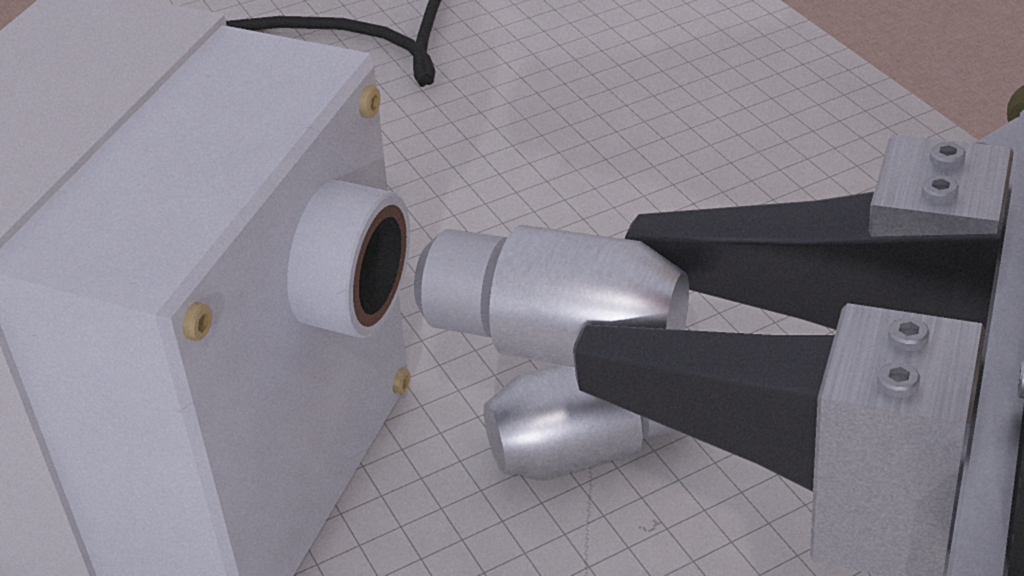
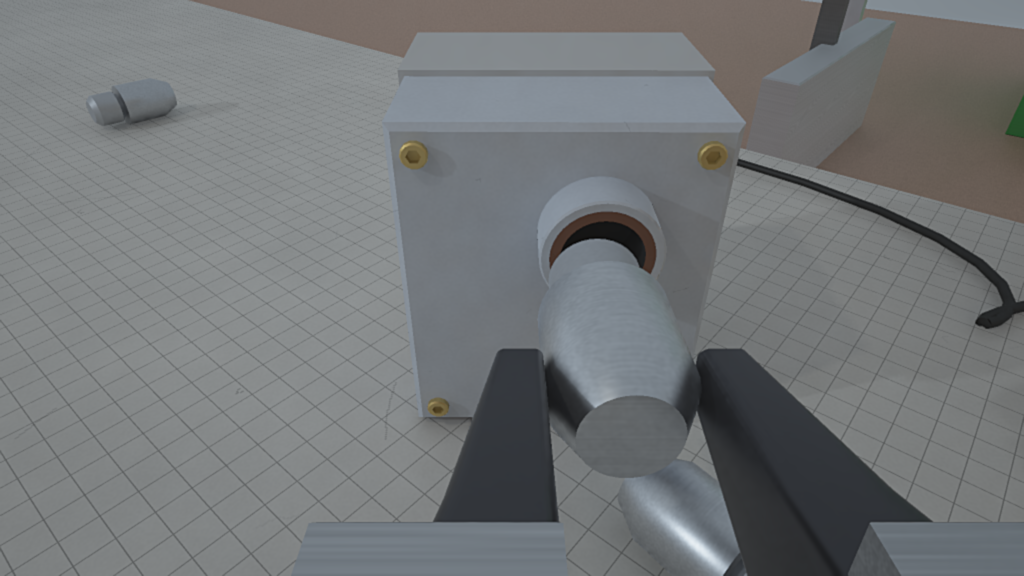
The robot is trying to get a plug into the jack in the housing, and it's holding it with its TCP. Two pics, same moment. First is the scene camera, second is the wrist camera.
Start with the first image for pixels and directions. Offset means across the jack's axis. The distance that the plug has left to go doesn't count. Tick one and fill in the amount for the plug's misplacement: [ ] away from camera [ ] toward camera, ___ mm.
Toward camera, 4.4 mm

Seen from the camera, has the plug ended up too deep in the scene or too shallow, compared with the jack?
Too shallow

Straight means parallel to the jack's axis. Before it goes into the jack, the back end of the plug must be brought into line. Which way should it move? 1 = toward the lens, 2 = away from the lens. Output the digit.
2

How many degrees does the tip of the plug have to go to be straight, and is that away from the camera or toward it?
3.4°, toward the camera

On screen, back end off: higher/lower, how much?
Higher, 3.9°

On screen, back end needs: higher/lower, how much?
Lower, 3.9°
